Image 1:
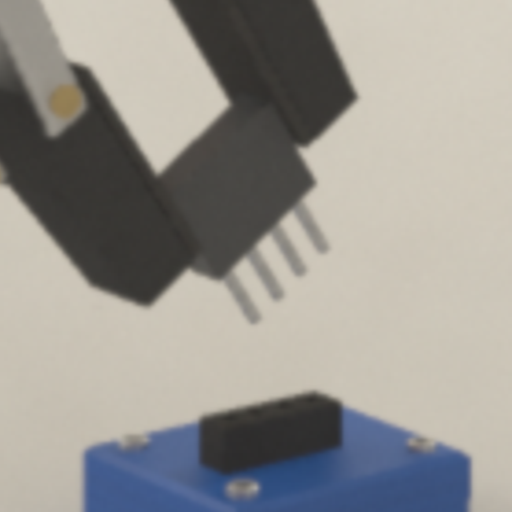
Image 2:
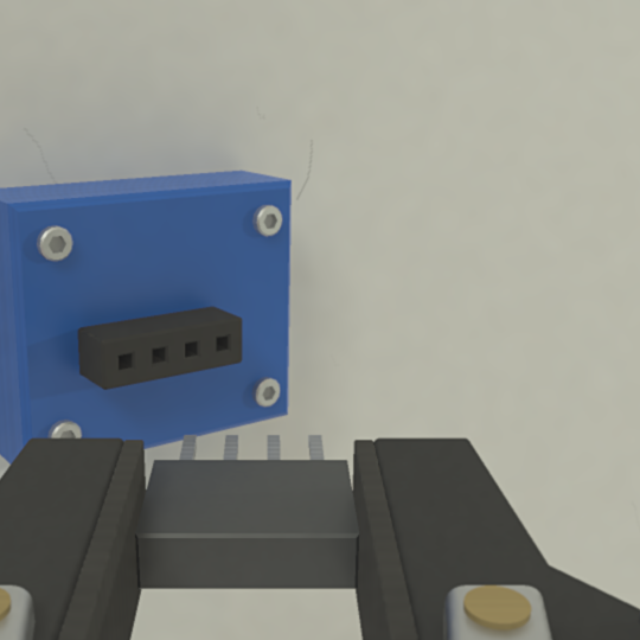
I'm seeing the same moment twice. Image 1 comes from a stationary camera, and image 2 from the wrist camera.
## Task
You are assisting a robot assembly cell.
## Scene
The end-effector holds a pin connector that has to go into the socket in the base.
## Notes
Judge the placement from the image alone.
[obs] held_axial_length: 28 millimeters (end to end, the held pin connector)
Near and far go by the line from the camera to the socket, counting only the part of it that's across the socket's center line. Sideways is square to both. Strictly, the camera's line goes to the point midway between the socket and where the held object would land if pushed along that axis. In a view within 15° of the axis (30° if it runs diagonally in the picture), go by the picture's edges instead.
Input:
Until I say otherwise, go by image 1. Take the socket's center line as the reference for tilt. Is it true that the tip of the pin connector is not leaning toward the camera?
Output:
Yes
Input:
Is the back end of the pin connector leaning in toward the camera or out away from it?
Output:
toward
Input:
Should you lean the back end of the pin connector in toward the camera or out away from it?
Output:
away
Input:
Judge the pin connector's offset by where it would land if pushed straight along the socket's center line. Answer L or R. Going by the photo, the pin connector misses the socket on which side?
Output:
R
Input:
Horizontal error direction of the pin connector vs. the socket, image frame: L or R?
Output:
R
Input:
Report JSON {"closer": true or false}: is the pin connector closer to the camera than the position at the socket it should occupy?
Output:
{"closer": true}
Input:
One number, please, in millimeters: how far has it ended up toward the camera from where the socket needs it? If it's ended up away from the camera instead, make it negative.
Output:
+5.1 mm
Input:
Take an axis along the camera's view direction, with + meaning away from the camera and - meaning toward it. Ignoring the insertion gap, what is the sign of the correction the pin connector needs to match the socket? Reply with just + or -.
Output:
+
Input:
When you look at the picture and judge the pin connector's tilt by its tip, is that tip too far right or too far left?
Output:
The tip is too far right.
